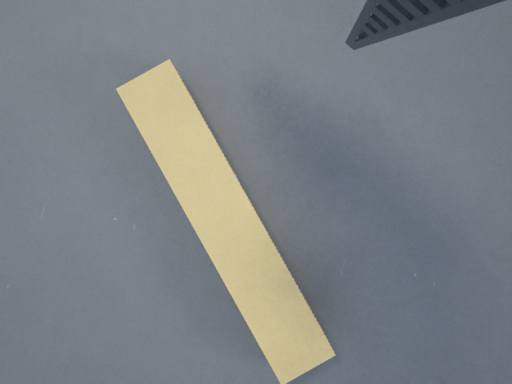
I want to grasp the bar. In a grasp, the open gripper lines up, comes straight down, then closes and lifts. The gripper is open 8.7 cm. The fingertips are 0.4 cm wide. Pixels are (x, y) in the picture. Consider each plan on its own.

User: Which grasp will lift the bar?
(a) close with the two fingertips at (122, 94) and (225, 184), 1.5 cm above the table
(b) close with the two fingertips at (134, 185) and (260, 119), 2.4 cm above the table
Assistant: (b)

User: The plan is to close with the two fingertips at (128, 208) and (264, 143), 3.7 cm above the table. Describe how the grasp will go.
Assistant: The fingers miss it, and close on air.

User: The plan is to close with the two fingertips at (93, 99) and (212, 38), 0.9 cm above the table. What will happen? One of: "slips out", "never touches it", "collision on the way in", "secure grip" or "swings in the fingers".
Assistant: never touches it

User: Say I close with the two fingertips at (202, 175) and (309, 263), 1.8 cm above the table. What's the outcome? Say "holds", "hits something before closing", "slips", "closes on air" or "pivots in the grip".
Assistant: hits something before closing
